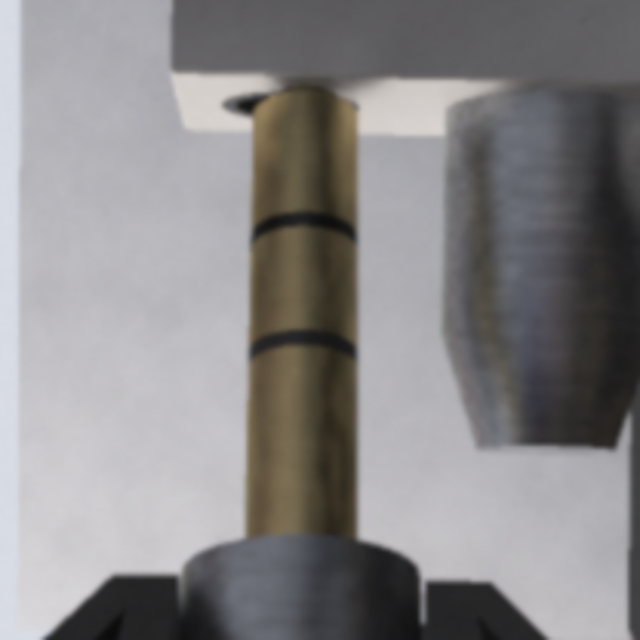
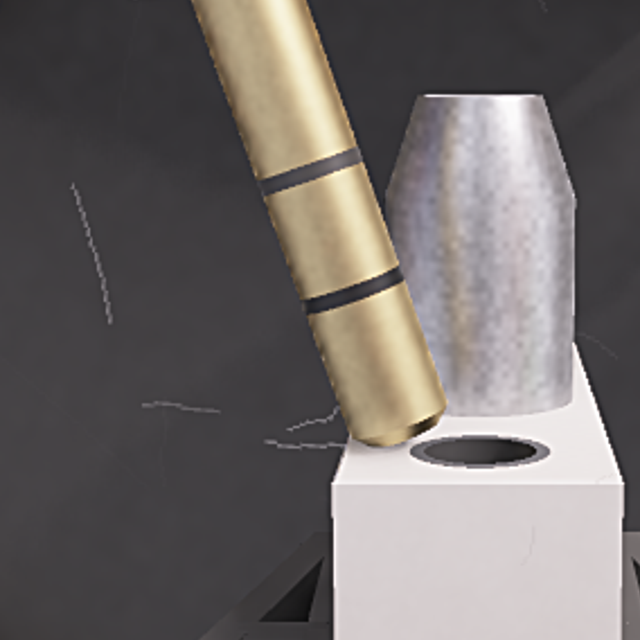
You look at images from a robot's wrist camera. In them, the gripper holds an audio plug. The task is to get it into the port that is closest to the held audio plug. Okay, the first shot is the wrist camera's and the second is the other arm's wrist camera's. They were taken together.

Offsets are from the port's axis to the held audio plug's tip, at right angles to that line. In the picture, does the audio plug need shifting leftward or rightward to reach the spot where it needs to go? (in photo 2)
It needs shifting rightward.

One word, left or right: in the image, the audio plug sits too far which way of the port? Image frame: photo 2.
left

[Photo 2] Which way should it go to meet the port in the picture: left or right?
Right

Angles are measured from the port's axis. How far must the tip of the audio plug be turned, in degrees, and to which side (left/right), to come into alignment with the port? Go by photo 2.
19 degrees, left

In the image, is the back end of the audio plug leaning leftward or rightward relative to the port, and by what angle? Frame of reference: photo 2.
Leftward, 19°

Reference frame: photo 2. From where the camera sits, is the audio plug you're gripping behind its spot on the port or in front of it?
Behind

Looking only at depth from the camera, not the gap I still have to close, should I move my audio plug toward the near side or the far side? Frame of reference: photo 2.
Toward the near side.

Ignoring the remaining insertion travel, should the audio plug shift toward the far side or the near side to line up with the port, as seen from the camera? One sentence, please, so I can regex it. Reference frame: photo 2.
It should shift toward the near side.
